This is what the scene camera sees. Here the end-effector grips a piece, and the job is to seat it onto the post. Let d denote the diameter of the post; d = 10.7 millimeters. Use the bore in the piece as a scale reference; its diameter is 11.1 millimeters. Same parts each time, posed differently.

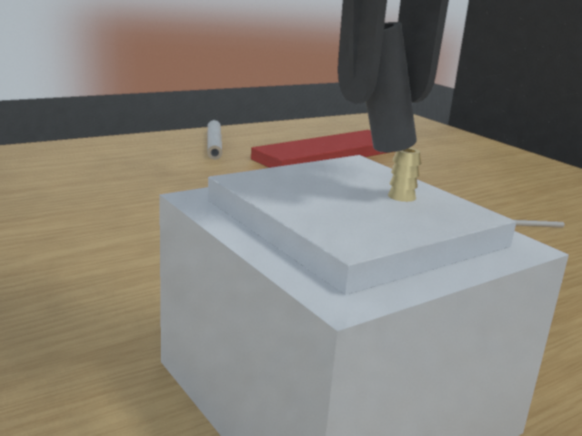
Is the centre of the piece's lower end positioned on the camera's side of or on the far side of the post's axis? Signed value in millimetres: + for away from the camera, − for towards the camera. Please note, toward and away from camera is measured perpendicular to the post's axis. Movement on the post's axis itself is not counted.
-4
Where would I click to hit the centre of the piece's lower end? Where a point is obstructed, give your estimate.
[395, 144]

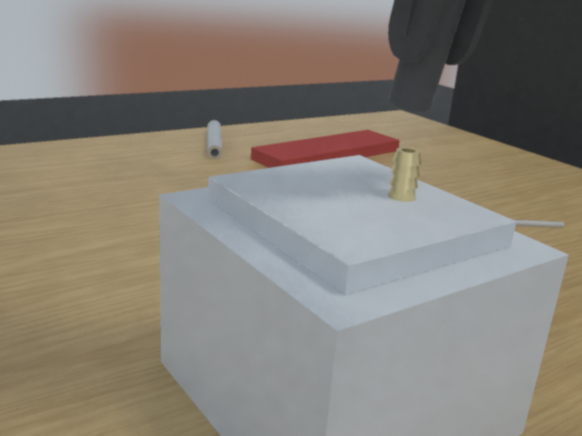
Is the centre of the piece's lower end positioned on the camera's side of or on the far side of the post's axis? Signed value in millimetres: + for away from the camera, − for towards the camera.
4
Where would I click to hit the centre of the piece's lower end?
[409, 103]

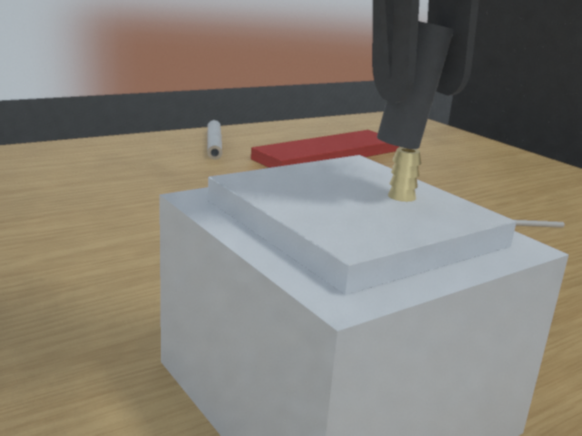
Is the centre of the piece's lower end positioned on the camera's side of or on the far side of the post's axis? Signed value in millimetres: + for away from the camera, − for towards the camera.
-6
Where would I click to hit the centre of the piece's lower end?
[397, 143]

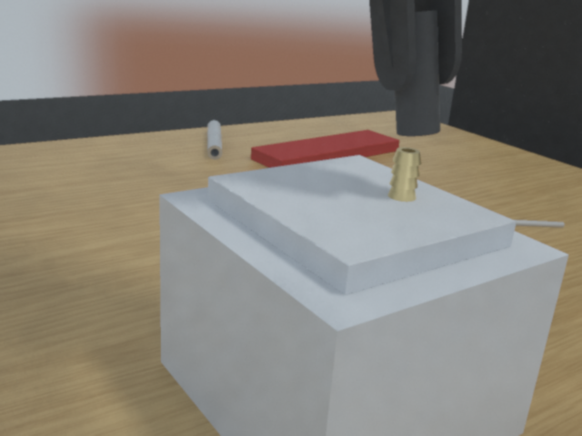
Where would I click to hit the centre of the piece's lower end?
[418, 132]

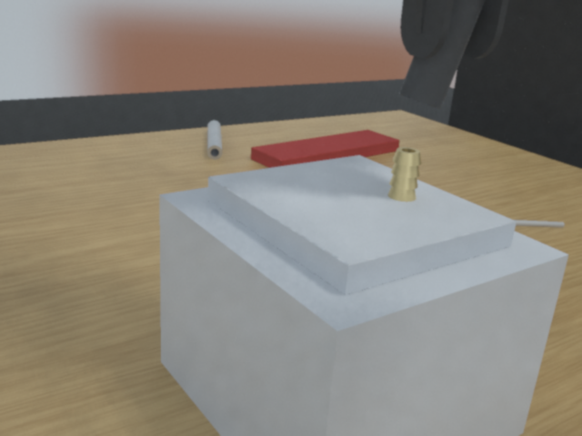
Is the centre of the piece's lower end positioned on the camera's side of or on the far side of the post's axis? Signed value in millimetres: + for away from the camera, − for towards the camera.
0
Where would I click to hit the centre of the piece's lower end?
[419, 101]

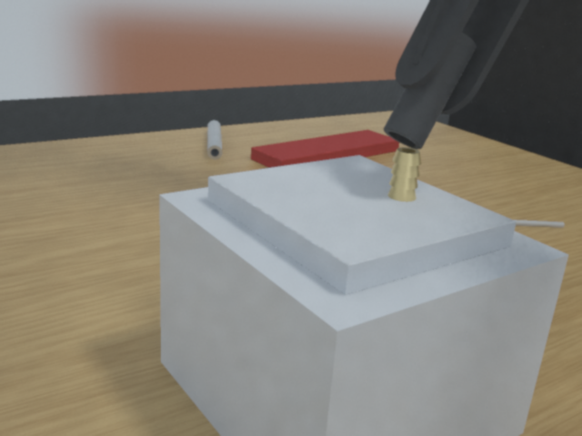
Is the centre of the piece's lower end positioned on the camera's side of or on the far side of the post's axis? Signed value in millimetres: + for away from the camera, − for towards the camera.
-1
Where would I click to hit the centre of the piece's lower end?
[402, 139]

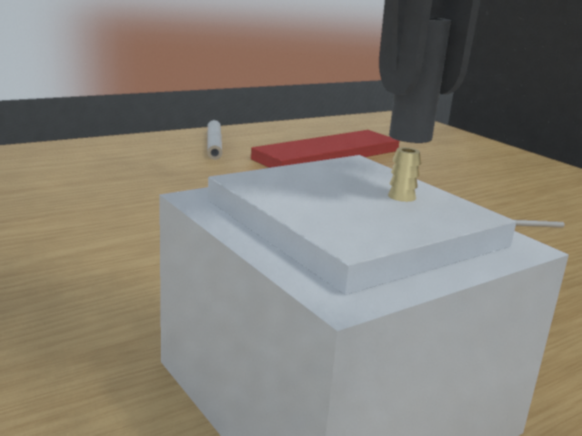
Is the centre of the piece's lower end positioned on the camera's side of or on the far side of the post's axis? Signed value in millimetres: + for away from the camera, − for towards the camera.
0
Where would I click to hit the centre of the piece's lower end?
[410, 137]

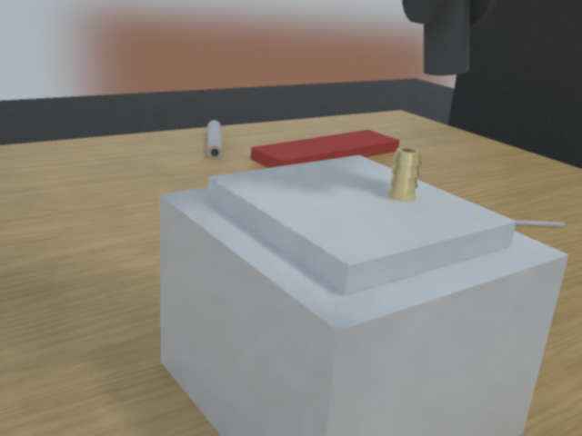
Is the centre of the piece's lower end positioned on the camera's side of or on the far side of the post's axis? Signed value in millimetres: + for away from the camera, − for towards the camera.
7
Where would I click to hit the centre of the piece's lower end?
[445, 71]
